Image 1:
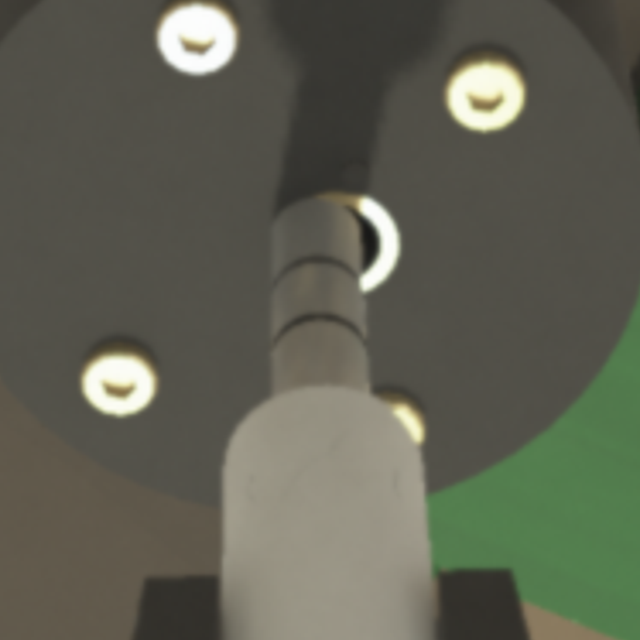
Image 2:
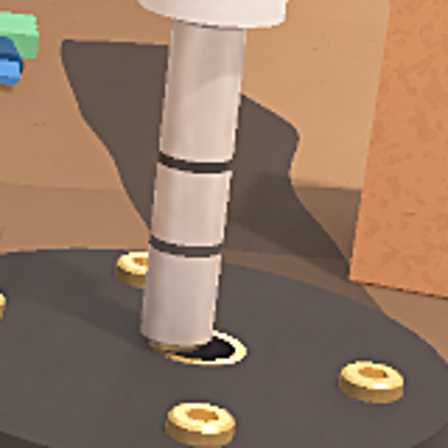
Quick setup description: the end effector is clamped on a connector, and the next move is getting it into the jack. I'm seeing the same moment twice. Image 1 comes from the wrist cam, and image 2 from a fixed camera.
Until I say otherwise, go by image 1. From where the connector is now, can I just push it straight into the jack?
No. Shift the connector 1.5 mm to the right and 1.4 mm away from the viewer. Then guide it straight in.
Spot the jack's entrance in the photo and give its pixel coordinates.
[336, 244]
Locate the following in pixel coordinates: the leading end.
[315, 230]
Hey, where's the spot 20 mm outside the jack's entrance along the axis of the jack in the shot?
[336, 404]
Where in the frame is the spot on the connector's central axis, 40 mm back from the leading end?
[326, 564]
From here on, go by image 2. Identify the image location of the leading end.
[174, 343]
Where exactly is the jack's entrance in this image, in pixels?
[197, 346]
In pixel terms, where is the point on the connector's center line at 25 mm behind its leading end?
[205, 67]
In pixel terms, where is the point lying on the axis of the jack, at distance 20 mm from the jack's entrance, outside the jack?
[225, 130]
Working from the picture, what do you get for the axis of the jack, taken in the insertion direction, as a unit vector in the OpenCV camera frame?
[-0.16, 0.91, 0.38]
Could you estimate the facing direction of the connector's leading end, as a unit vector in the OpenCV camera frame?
[-0.14, 0.93, 0.35]
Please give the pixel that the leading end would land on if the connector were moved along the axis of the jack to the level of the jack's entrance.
[174, 345]
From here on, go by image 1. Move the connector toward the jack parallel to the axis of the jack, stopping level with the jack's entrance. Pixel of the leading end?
[315, 228]
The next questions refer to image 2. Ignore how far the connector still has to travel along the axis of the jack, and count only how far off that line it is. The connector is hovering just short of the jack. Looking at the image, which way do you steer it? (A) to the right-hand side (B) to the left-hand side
A
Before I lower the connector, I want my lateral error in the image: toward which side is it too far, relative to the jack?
The left.
